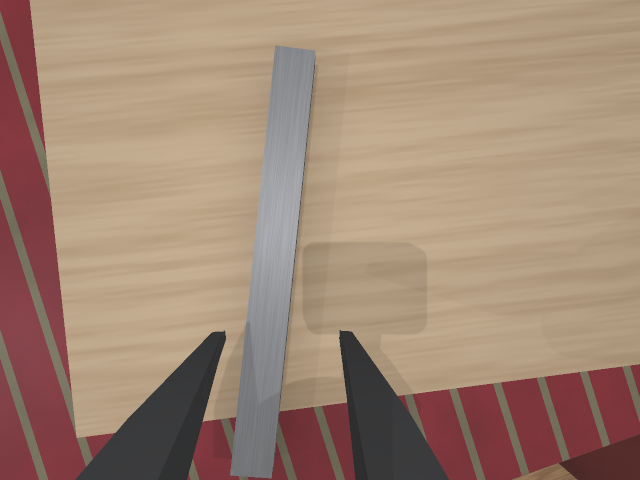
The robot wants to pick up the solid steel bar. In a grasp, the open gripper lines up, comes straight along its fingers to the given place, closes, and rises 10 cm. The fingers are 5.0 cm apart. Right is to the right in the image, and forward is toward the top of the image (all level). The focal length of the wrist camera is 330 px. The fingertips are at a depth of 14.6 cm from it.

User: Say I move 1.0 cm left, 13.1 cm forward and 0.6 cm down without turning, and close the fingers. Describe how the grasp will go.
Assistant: The fingers miss it, and close on air.

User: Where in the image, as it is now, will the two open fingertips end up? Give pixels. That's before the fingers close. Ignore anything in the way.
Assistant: [208, 45] and [317, 48]

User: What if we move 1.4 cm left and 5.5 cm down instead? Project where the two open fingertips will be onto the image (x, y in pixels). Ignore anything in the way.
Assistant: [223, 309] and [306, 309]

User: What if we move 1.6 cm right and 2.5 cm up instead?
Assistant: [252, 352] and [387, 352]

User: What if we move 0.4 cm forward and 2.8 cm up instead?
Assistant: [206, 345] and [347, 344]

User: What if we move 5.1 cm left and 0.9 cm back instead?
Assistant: [107, 356] and [224, 355]

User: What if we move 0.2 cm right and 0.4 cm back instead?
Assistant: [229, 343] and [342, 342]

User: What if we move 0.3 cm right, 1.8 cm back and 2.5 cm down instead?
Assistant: [243, 356] and [340, 355]

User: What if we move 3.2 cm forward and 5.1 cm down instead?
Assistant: [246, 257] and [330, 257]
